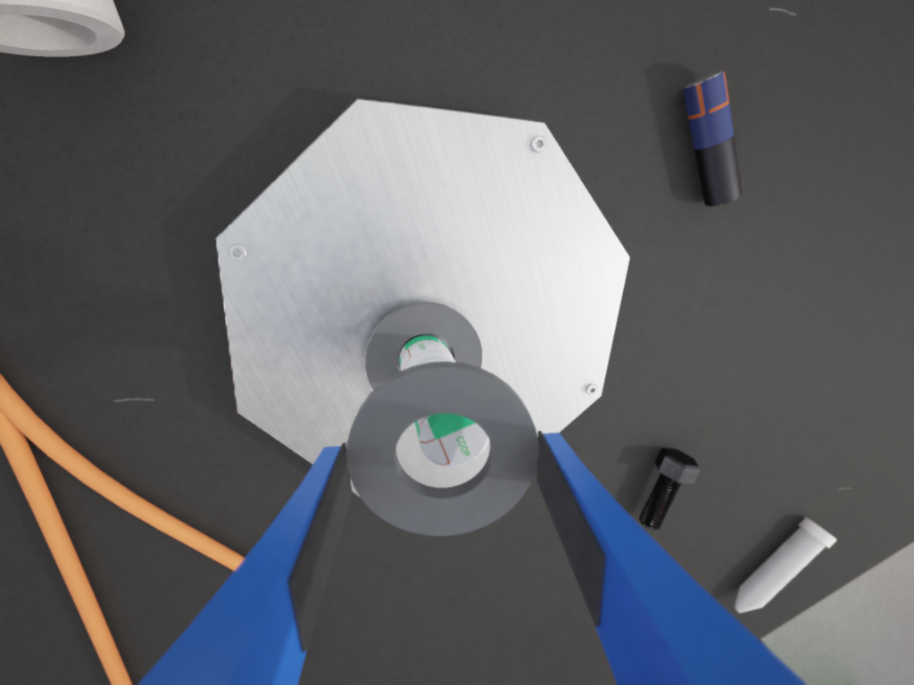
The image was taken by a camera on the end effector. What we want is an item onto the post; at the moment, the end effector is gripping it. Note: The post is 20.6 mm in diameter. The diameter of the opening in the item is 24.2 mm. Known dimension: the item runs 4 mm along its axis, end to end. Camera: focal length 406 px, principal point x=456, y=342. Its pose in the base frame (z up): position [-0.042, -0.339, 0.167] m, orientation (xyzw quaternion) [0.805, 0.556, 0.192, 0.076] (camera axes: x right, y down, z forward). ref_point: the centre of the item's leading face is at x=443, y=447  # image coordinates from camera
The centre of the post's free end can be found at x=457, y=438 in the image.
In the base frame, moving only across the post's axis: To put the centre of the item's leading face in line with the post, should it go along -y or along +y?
+y
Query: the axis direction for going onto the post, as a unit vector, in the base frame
[0.00, 0.00, -1.00]
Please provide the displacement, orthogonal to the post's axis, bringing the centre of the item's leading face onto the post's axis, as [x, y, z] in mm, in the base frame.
[3.5, 4.2, 0.0]
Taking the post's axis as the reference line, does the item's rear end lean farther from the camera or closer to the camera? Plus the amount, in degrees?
6 degrees closer
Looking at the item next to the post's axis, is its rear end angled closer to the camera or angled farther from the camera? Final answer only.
closer
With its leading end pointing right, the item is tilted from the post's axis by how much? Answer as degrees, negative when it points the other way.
8
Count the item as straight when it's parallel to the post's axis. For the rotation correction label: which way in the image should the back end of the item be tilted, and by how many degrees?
Right, 8°
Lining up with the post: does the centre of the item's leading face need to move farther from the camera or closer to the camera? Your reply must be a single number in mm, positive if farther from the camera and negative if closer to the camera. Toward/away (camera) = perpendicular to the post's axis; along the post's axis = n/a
3.4
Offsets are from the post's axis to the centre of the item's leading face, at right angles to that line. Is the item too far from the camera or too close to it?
Too close to the camera, by 3.4 mm.
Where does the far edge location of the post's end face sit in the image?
x=466, y=462
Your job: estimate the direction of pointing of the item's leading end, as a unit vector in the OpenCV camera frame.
[-0.06, -0.29, 0.96]
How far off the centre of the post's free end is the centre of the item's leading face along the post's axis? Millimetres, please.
6.1 mm
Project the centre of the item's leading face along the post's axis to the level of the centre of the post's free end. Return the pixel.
x=439, y=434
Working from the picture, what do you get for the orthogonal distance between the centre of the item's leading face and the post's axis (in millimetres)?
5.5
